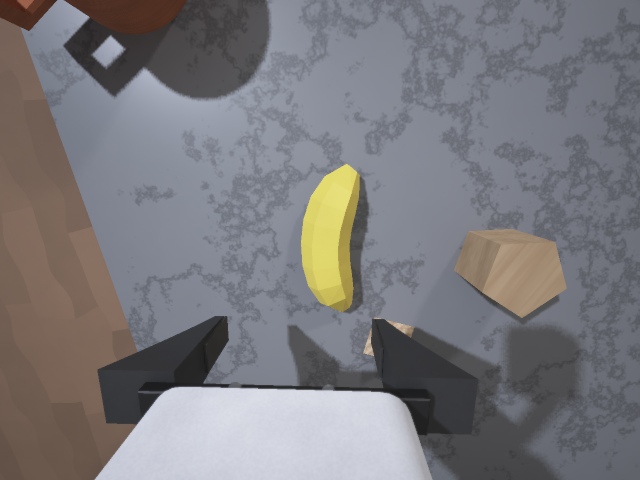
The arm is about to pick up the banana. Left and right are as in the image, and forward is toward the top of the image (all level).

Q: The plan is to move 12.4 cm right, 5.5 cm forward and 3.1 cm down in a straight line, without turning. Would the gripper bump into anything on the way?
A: Yes.
